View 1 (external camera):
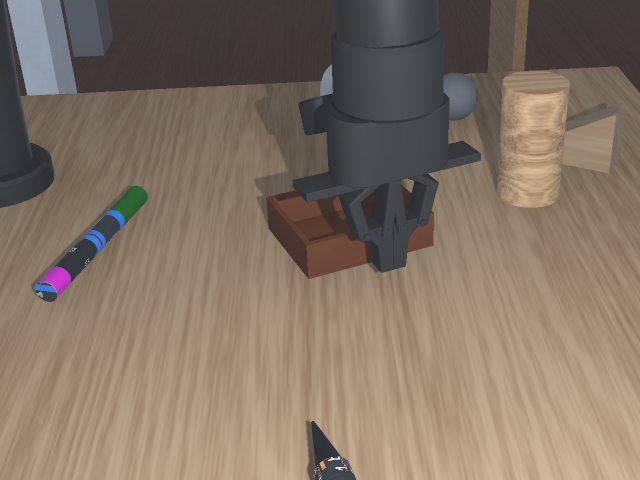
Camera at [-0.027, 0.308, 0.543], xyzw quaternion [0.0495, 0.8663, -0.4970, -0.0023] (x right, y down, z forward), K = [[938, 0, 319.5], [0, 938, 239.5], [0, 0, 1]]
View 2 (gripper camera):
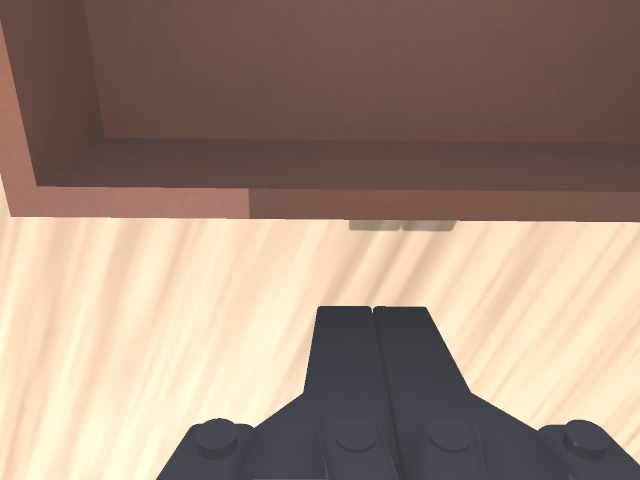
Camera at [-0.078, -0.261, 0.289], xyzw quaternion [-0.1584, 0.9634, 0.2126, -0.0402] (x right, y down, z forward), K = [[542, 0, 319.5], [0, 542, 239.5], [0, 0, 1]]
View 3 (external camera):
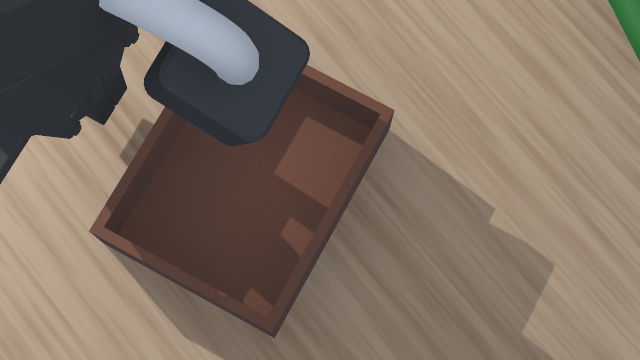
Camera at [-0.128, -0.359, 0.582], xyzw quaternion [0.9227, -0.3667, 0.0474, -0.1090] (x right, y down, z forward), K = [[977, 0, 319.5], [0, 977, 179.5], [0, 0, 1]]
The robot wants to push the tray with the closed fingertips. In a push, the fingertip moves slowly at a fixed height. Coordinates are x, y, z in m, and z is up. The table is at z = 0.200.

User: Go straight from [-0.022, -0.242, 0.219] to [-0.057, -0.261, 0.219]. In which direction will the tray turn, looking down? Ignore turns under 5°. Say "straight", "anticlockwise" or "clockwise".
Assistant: straight
